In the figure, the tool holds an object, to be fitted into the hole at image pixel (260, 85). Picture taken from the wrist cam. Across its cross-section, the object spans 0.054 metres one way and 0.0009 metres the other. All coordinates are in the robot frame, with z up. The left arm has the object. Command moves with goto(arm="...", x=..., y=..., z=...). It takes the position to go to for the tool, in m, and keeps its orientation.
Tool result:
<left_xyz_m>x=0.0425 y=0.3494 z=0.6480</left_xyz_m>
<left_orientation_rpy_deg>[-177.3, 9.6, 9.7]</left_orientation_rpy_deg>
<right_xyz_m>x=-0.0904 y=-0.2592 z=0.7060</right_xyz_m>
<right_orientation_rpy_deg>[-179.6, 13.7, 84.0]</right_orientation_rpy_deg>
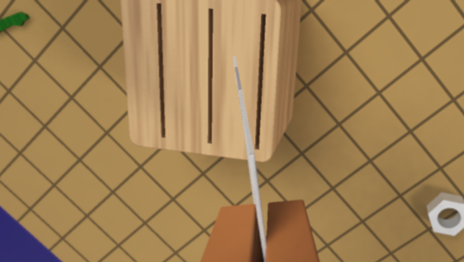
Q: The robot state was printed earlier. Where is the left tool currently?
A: x=0.0425 y=0.3494 z=0.6480
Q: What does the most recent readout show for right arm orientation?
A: [-179.6, 13.7, 84.0]
